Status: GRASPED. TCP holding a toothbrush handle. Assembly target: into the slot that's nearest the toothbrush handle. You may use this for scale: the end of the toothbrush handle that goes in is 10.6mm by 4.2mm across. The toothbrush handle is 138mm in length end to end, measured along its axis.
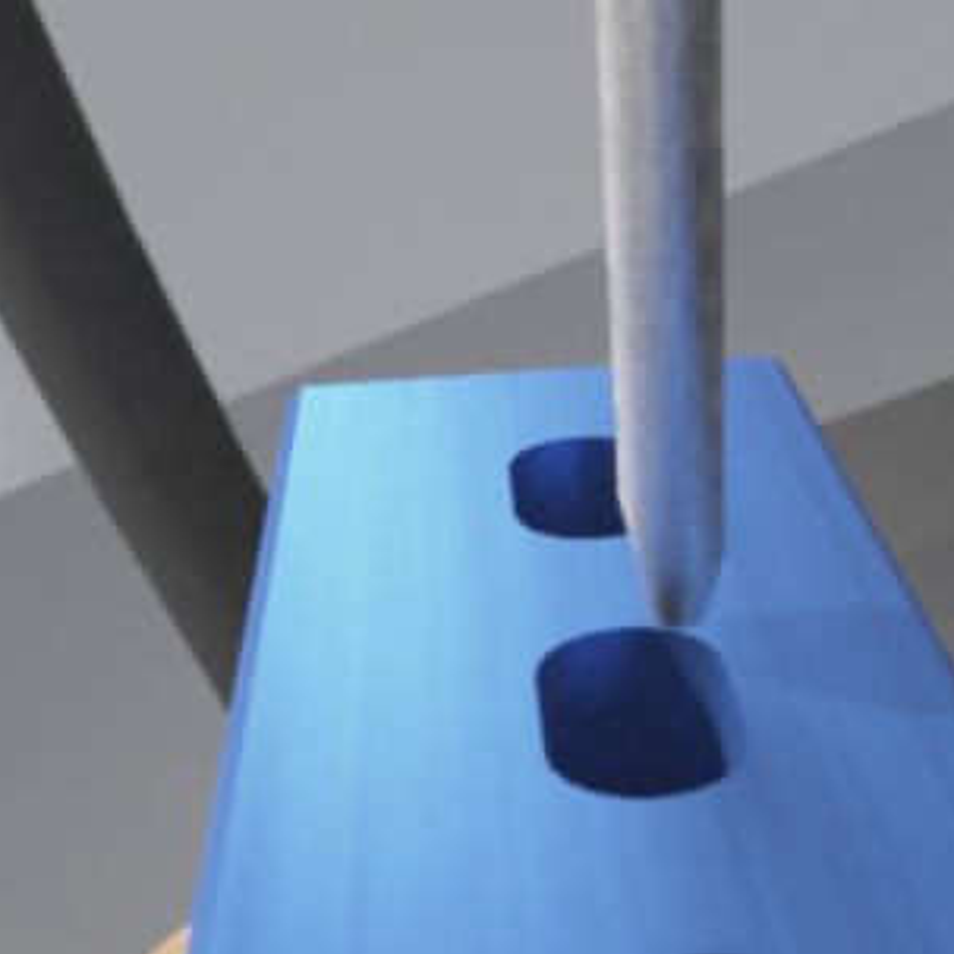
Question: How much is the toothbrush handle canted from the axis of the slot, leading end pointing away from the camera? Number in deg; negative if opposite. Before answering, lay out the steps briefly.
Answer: Leading end at (672, 597)
20 mm back along its center line: (660, 157)
If it were straight, that would be at (659, 157)
The difference has a component of 0.3 px away from the camera
At about 5.51 px/mm, that's 0.3 / 5.51 = 0.1 mm
Its tail end leans asin(0.1 / 20) = 0° that way
Final answer: 0
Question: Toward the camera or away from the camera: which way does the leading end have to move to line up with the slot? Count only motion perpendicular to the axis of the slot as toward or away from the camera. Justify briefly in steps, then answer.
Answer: Leading end at (672, 597), slot at (637, 705)
Gap along the axis ≈ 2.3 mm
Pushed straight in, it lands at (674, 640)
Its miss has a component of 63.9 px away from the camera
Scale that way ≈ 10.43 px/mm
Offset = 63.9 / 10.43 = 6.1 mm
Final answer: Toward
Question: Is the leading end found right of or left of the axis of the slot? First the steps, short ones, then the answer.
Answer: Leading end at (672, 597), slot at (637, 705)
Gap along the axis ≈ 2.3 mm
Pushed straight in, it lands at (674, 640)
Its miss has a component of 38.7 px right
Scale that way ≈ 21.38 px/mm
Offset = 38.7 / 21.38 = 1.8 mm
Final answer: Right
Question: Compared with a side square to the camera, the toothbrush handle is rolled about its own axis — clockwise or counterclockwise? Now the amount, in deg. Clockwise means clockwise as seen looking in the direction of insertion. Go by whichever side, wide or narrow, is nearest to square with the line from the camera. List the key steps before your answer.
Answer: Across its leading end, its midline runs from (647, 599) to (698, 595)
Square to the camera, that would run from (646, 598) to (699, 597)
So it's rolled about 7° counterclockwise
Final answer: 7 deg counterclockwise
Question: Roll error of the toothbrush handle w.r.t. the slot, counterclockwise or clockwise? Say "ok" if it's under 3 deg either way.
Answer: ok
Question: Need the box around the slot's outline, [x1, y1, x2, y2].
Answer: [534, 626, 749, 799]
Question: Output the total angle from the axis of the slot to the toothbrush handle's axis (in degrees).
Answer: 0
